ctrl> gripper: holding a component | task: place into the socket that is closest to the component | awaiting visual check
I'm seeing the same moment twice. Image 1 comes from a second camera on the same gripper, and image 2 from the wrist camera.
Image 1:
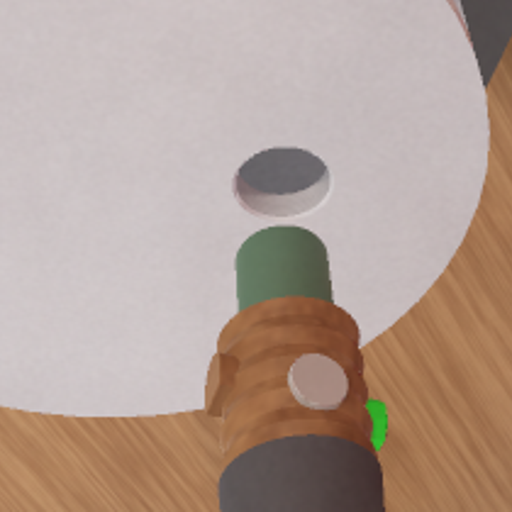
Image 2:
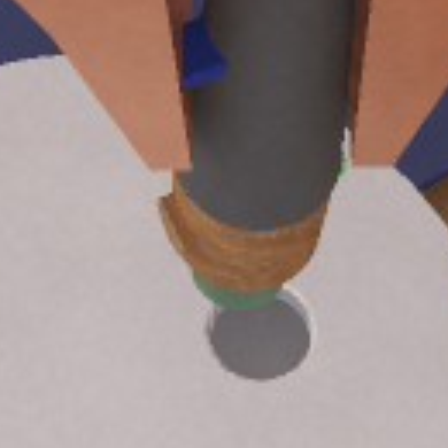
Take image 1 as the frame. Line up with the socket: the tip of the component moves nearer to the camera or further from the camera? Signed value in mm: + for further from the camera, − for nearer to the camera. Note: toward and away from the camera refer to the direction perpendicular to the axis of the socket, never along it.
+3
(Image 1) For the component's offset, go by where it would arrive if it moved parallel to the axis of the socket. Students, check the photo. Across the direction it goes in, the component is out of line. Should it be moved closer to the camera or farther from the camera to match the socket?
Farther
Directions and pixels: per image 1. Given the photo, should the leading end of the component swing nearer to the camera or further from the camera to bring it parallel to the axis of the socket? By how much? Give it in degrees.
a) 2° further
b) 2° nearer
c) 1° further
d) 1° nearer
a
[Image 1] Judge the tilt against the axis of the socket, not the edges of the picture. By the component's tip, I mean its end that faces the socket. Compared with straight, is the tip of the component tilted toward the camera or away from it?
The tip is tilted 2° toward the camera.
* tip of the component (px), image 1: (281, 255)
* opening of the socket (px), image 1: (283, 185)
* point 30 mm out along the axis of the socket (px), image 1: (297, 451)
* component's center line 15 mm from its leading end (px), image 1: (293, 399)
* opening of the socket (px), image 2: (261, 329)
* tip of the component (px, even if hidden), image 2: (238, 265)
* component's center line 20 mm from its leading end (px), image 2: (254, 164)
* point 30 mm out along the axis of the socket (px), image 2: (271, 192)
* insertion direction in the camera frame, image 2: [-0.03, 0.25, 0.97]
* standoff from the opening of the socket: 12 mm
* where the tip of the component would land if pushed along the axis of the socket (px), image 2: (237, 314)
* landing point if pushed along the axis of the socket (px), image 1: (277, 166)
